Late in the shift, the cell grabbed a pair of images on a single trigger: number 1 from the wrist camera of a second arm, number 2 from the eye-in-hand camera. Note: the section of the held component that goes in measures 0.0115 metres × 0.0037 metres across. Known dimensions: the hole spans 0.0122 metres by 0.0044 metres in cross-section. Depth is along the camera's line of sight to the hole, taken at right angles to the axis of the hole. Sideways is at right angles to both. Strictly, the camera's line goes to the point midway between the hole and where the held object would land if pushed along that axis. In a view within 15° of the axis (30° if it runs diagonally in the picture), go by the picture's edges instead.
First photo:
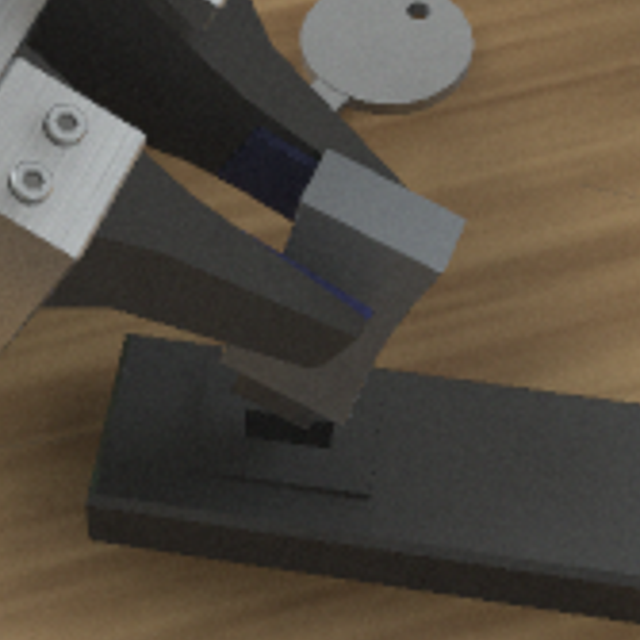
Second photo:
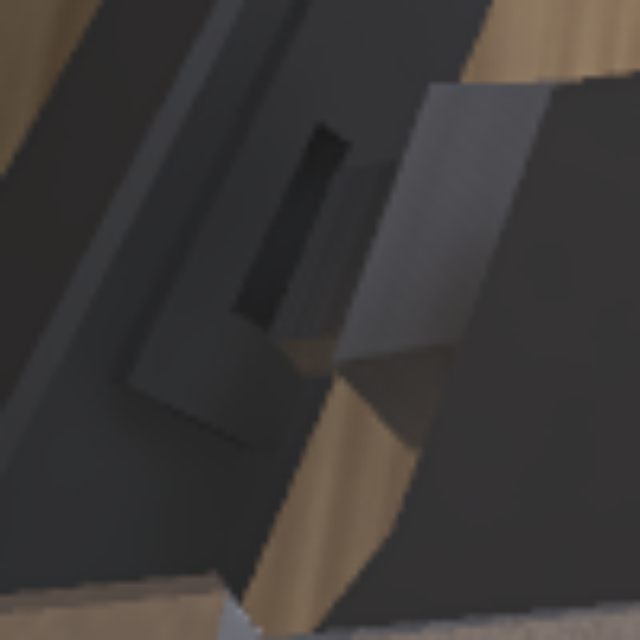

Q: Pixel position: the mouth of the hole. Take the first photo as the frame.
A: (287, 428)
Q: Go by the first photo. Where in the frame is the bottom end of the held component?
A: (273, 401)
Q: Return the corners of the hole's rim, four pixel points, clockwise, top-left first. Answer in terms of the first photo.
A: (245, 408), (334, 421), (330, 449), (240, 436)
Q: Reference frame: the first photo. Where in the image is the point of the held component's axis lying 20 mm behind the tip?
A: (322, 317)
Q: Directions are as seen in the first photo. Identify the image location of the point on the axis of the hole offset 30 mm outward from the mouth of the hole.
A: (293, 302)
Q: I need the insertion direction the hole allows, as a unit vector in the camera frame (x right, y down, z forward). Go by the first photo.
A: [0.02, 0.59, 0.81]
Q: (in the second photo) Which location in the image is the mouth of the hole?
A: (293, 223)
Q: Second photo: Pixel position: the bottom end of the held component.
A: (317, 268)
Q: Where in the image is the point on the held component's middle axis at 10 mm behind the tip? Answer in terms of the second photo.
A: (442, 254)
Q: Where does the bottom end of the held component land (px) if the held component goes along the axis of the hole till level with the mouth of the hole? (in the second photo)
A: (267, 252)
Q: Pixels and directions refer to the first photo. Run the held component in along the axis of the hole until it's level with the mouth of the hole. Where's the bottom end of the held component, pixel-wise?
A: (272, 418)
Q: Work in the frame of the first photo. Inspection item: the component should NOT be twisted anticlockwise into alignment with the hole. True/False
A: False
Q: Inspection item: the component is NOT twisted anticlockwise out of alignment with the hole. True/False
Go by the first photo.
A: True
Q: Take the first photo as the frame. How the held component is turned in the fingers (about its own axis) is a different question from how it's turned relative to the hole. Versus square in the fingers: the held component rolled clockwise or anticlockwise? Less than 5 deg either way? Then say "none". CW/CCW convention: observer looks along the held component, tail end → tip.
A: none
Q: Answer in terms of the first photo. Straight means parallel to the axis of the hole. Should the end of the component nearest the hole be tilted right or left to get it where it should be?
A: right
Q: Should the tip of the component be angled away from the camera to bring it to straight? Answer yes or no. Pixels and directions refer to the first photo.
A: yes
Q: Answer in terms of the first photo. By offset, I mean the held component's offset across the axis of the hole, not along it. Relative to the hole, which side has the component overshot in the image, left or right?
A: Left
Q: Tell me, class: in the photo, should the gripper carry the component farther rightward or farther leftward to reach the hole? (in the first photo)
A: It should carry it farther rightward.
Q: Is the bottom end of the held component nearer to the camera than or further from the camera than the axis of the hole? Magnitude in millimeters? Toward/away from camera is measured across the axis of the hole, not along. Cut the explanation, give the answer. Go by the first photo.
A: 2 mm further
